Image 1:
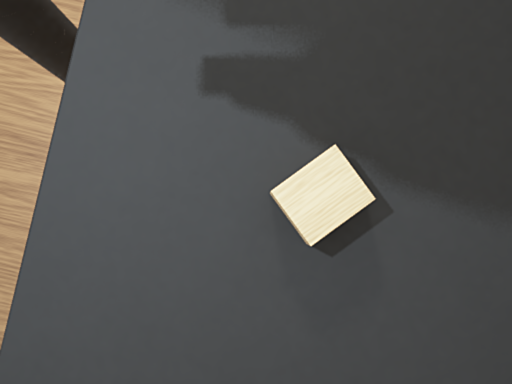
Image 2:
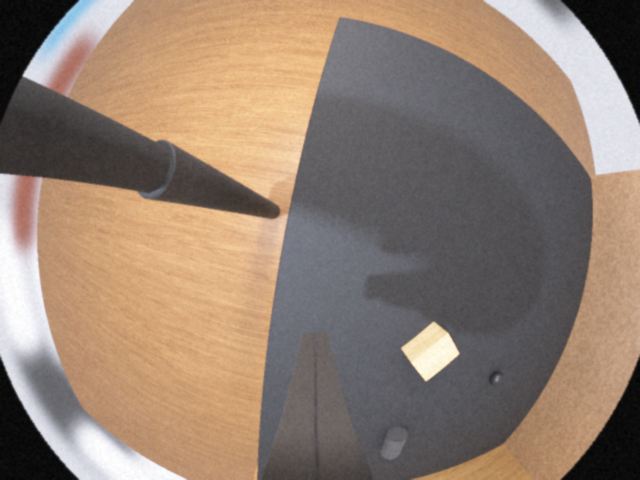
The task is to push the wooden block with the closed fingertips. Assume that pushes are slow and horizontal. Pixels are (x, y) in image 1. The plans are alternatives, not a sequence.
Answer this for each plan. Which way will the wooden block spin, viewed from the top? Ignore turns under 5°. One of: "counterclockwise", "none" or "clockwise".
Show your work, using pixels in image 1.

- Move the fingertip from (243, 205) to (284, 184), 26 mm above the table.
Center of mass: (320, 195)
Looking along the push, its line passes 22 mm left of the center of mass.
Pushing on the left turns it clockwise.
Answer: clockwise

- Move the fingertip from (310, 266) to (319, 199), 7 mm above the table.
Center of mass: (320, 195)
Looking along the push, its line passes 1 mm right of the center of mass.
The fingertip meets that side 43° from head-on, so it slides along it, and the force ends up left of the center of mass.
That turns it clockwise.
Answer: clockwise

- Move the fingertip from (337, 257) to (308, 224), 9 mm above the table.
Center of mass: (320, 195)
Looking along the push, its line passes 22 mm left of the center of mass.
Pushing on the left turns it clockwise.
Answer: clockwise
